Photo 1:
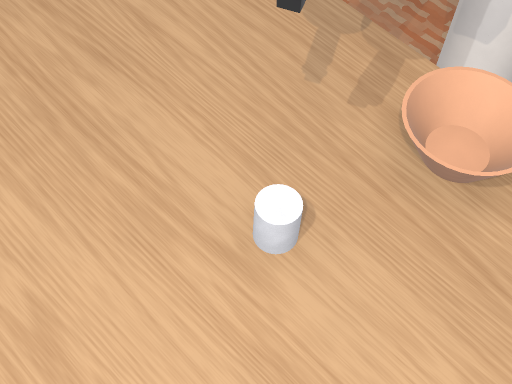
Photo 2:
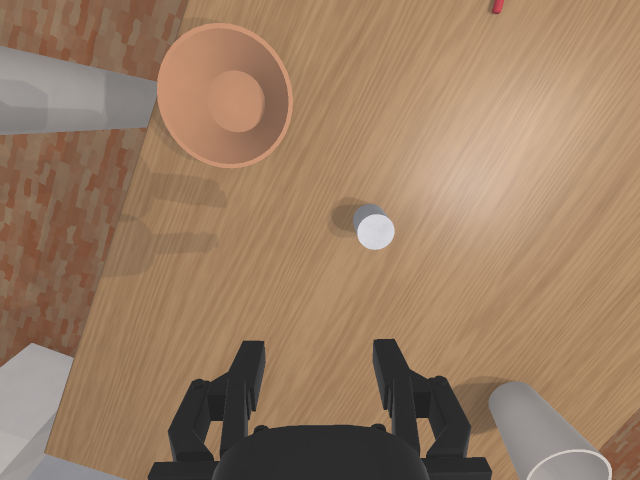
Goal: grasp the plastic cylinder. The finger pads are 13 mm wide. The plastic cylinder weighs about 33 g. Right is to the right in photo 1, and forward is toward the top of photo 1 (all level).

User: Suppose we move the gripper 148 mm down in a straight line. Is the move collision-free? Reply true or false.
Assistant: true
